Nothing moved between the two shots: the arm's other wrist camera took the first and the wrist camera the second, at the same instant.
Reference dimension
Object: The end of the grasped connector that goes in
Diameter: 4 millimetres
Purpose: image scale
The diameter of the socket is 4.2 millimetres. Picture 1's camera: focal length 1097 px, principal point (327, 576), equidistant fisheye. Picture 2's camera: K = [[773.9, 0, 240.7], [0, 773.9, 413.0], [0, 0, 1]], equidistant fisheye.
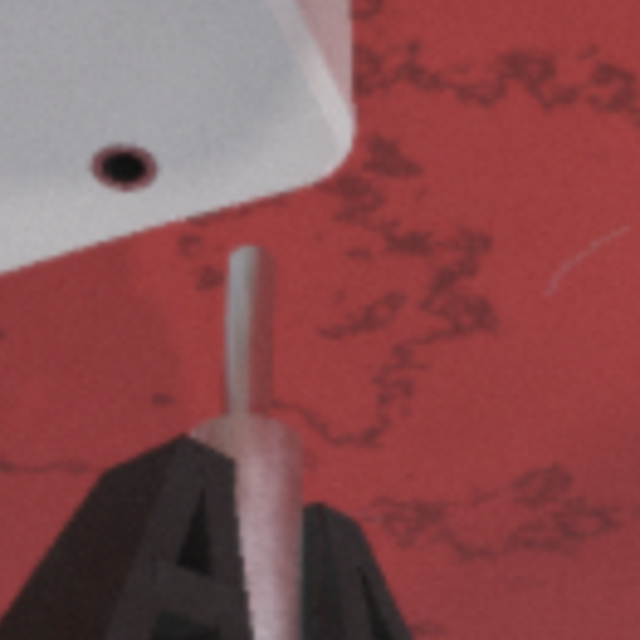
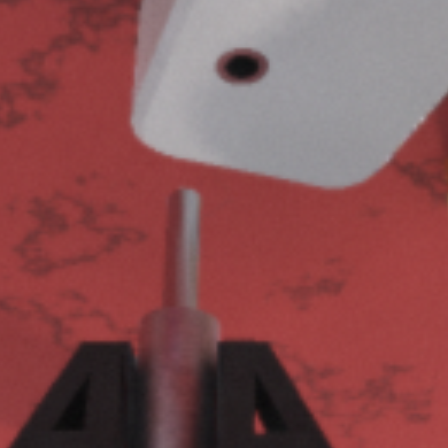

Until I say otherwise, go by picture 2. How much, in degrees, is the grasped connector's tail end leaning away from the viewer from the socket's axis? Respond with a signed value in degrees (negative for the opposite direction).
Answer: -1
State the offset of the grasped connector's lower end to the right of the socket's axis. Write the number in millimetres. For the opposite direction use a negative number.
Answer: -7.0
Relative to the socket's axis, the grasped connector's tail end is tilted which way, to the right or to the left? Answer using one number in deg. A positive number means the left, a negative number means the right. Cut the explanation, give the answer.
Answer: 1
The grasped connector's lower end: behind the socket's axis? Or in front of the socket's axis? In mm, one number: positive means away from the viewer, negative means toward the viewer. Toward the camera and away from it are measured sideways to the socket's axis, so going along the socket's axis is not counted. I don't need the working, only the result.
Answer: 10.3
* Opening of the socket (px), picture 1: (124, 167)
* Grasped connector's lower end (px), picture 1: (253, 255)
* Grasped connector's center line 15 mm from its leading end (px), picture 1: (246, 408)
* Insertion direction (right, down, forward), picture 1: [0.00, -0.92, 0.39]
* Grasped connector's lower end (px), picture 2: (184, 195)
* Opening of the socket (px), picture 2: (242, 66)
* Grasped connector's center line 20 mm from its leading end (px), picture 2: (178, 341)
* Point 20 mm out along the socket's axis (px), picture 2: (246, 200)
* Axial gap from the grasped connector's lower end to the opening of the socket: 11.8 mm
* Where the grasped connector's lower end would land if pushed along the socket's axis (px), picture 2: (186, 122)
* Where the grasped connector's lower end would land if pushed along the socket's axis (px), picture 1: (257, 156)
